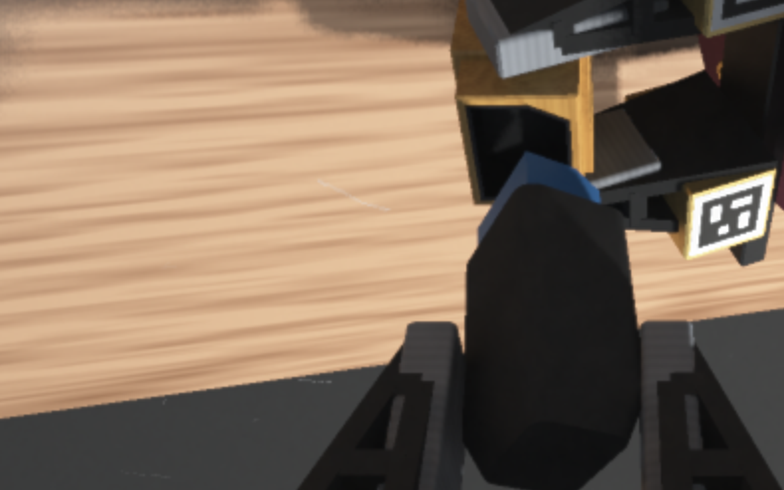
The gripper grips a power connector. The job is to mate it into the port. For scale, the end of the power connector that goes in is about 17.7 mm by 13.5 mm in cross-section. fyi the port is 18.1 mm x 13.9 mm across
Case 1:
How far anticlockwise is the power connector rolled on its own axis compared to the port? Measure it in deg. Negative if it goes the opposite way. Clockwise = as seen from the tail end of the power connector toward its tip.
-30

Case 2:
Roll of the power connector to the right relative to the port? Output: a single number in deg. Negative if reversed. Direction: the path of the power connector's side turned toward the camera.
30

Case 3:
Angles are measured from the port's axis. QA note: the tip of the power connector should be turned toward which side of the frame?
Right

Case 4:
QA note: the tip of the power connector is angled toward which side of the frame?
Left

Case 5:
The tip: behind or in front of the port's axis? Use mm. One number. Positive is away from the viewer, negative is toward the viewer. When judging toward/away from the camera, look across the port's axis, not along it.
4

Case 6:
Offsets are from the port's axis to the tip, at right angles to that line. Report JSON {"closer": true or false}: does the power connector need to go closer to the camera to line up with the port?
{"closer": true}

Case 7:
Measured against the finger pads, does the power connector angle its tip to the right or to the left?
Left
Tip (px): x=541, y=203
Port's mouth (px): x=522, y=155
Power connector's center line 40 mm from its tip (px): x=552, y=432
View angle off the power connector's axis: 46°
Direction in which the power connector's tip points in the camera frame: [-0.06, -0.78, 0.63]
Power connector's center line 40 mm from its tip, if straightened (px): x=526, y=430
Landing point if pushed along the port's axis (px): x=542, y=176
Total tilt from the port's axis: 5°
